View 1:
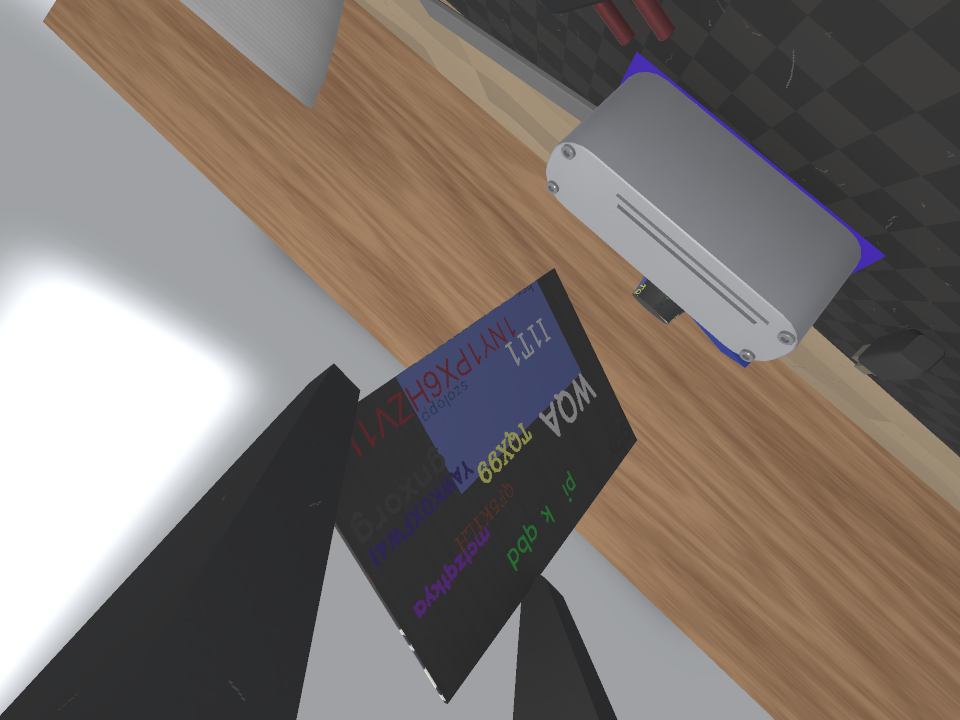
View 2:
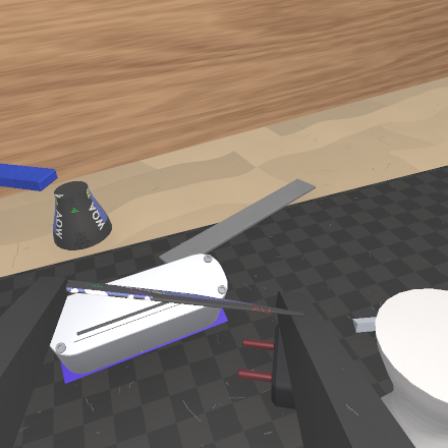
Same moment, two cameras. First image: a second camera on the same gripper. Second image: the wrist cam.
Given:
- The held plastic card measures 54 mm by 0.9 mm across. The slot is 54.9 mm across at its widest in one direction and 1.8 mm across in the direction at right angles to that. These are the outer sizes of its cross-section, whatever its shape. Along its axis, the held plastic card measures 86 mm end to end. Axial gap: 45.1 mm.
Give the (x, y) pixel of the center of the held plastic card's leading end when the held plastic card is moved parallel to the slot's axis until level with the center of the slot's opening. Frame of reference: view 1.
(689, 251)
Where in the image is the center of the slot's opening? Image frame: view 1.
(685, 263)
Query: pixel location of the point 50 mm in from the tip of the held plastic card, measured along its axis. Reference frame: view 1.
(492, 461)
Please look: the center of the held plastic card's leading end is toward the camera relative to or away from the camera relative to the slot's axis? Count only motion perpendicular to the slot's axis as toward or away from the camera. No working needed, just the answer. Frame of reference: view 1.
Toward
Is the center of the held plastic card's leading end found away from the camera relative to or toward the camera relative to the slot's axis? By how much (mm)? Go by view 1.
Toward, 6 mm
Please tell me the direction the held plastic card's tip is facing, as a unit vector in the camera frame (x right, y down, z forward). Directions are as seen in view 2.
[-0.30, 0.18, 0.94]
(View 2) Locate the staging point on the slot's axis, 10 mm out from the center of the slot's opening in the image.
(130, 307)
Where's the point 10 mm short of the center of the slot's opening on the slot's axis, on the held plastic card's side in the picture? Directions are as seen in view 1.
(666, 285)
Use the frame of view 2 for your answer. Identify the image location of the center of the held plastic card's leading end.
(133, 288)
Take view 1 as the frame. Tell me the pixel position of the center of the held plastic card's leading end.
(596, 357)
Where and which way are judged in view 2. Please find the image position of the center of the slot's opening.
(131, 314)
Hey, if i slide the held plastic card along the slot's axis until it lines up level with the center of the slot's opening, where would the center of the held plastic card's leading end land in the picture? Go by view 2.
(138, 323)
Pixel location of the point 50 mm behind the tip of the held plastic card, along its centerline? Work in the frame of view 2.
(159, 294)
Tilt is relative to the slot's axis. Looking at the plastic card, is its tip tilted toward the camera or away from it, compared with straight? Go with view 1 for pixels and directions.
away
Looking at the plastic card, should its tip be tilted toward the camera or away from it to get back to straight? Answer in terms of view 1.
toward
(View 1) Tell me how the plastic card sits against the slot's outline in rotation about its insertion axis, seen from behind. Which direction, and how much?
Clockwise, 24 degrees
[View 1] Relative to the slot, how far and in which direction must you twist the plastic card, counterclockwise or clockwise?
Twist it 24° counterclockwise.
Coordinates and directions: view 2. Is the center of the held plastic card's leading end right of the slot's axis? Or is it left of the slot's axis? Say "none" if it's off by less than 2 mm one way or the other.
Right
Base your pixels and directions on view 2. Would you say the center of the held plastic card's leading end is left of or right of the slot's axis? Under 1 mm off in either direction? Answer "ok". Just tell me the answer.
Right
